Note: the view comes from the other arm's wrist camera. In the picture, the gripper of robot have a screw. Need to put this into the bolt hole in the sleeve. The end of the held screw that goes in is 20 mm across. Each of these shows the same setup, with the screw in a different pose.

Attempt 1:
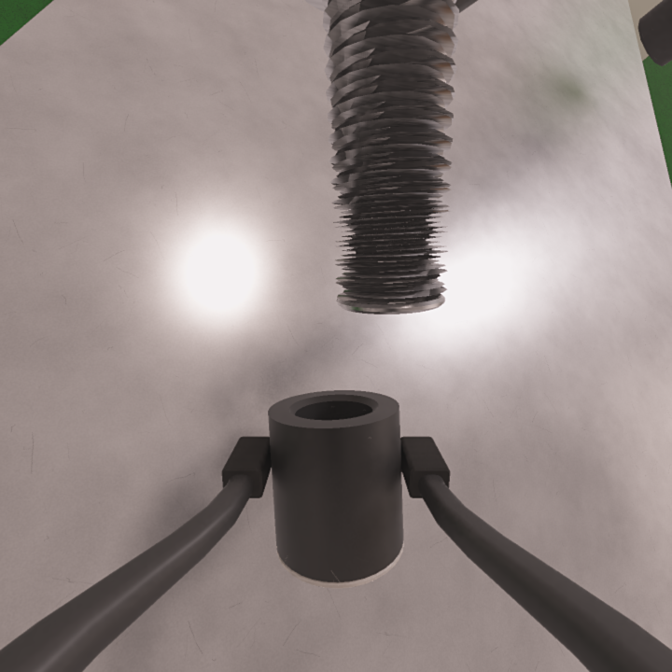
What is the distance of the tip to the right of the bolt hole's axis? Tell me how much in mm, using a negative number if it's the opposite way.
13.1
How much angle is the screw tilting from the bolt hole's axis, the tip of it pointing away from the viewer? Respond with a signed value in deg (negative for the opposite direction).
11
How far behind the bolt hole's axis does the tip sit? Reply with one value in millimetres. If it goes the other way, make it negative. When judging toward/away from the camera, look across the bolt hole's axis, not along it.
-28.0
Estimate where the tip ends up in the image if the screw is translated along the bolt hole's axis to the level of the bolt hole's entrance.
(394, 445)

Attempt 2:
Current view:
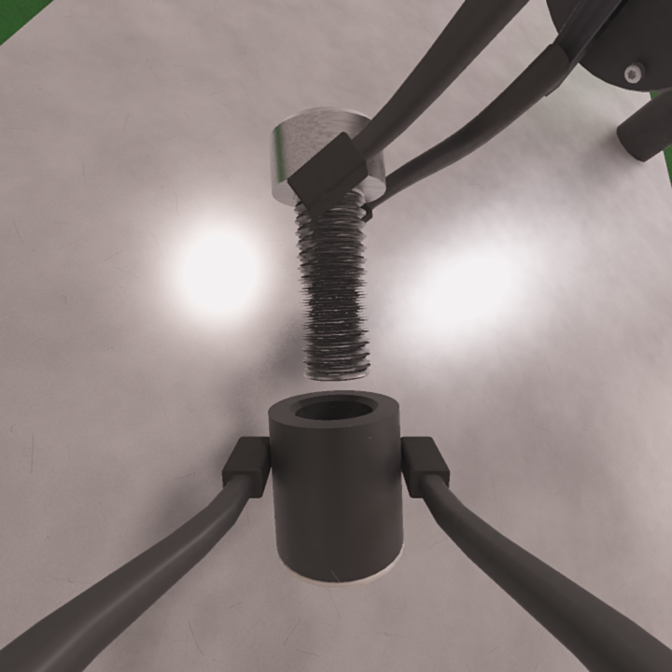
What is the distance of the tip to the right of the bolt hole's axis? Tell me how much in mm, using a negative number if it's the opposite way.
1.4
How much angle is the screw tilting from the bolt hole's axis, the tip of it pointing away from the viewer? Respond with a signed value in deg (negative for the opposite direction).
0
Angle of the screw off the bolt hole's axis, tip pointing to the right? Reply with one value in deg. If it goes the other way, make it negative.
0
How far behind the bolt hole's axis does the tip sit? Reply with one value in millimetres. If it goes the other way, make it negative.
6.3
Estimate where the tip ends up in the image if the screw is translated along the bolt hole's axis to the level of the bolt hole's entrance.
(338, 399)

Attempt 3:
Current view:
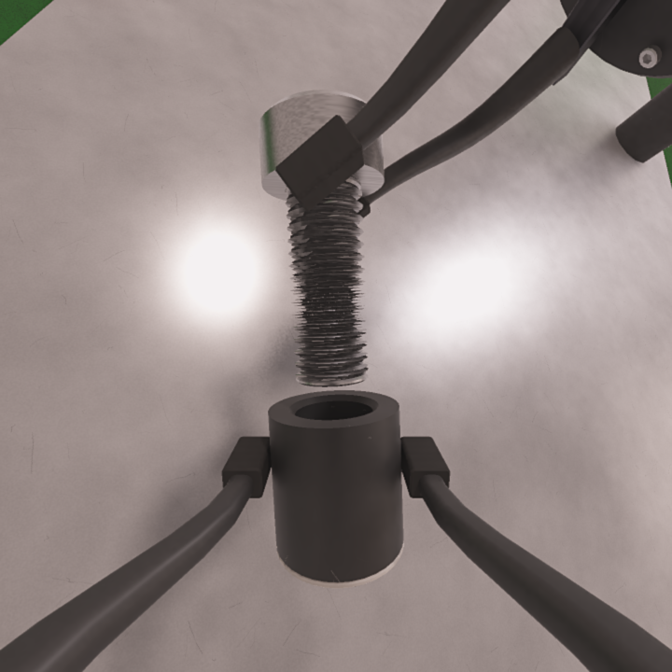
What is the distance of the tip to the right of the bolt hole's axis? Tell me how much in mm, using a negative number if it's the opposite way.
0.0
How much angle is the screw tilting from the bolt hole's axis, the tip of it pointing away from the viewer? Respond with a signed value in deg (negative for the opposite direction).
0
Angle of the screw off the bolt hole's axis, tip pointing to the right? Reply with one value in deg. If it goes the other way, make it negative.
0
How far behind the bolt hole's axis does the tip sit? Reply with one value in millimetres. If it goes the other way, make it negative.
0.0
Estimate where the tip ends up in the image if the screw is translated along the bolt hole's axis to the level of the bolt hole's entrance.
(333, 405)

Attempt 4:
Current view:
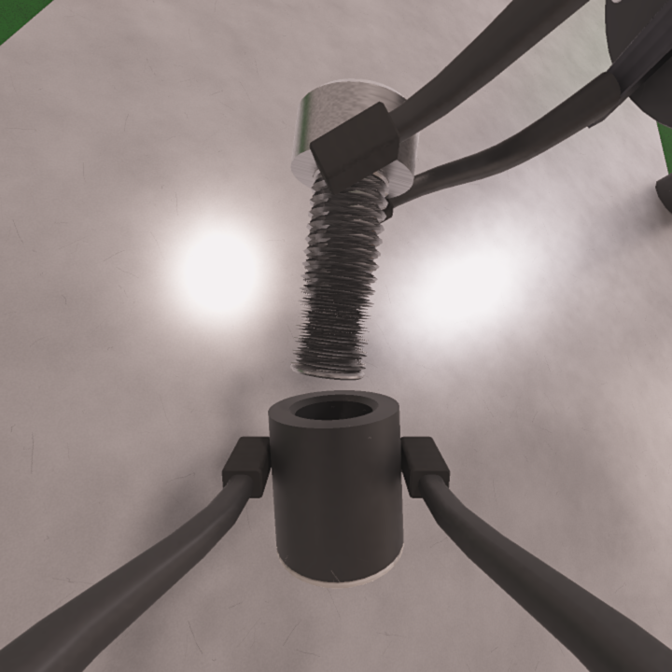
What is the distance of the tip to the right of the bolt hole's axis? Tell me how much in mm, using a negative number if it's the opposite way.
-1.3
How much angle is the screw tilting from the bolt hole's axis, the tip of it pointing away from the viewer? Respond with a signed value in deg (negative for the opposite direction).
-2
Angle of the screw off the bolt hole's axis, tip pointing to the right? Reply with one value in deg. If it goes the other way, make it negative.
-10
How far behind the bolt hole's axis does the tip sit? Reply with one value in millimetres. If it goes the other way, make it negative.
-2.8
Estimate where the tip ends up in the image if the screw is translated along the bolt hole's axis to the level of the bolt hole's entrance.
(329, 408)

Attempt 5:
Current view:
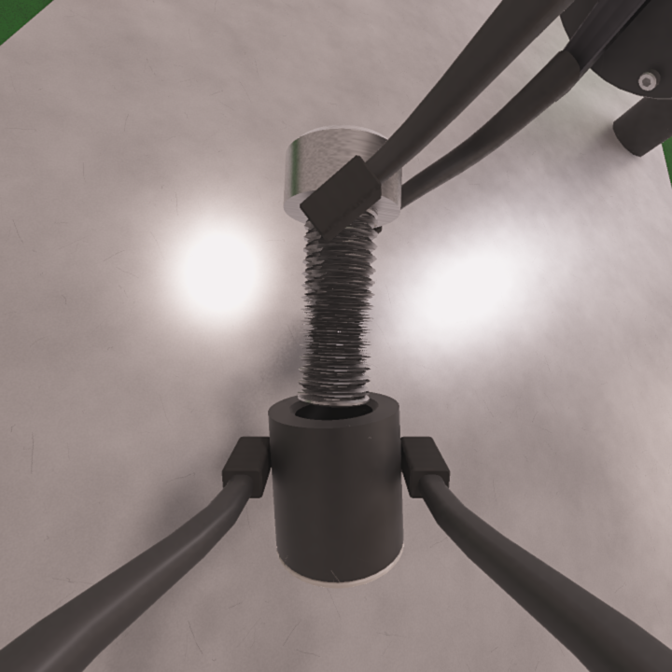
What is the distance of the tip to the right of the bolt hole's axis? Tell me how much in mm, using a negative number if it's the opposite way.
0.0
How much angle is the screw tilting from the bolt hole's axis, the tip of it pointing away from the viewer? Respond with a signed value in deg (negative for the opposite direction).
-4
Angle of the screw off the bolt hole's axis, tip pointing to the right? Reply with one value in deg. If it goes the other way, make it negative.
-5
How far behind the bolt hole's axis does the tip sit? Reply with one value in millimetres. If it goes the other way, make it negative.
-0.1
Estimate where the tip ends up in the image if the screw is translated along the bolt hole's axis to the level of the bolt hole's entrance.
(333, 405)

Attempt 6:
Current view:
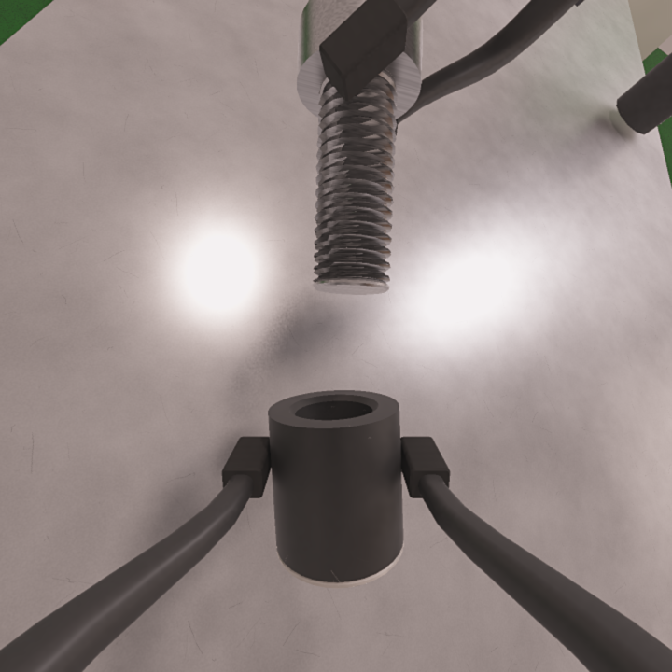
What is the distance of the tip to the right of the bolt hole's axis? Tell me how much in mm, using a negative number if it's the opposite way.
5.9
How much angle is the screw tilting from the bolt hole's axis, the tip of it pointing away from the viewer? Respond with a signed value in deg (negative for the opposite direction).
-5
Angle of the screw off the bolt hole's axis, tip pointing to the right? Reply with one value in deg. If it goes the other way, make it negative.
-5
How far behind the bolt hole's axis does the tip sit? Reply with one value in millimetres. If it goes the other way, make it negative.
-3.5
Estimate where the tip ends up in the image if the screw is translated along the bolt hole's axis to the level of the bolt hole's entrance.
(355, 408)

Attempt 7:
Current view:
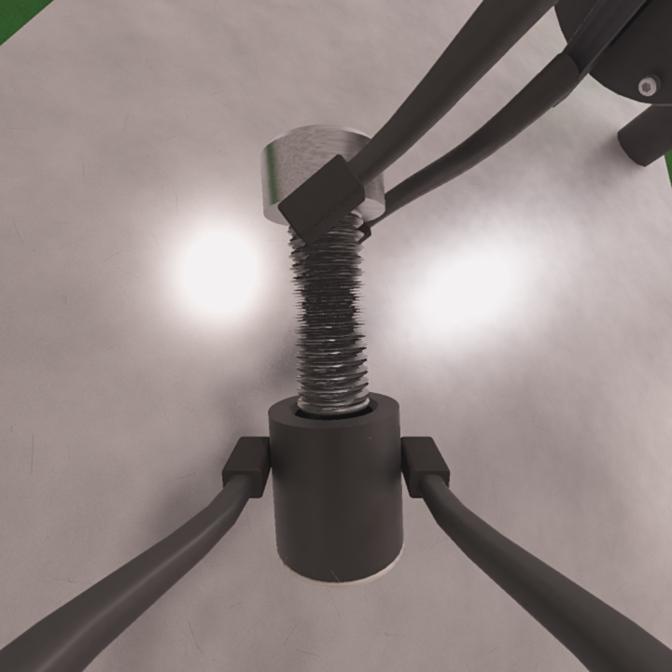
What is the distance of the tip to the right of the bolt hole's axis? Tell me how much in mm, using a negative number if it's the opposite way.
0.0
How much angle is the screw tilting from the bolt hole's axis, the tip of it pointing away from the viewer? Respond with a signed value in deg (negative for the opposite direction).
0
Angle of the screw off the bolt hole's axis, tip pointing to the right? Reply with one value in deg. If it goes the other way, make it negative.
0
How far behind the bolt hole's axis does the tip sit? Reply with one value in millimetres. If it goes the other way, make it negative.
0.0
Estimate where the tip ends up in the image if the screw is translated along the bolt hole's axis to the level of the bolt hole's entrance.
(333, 405)
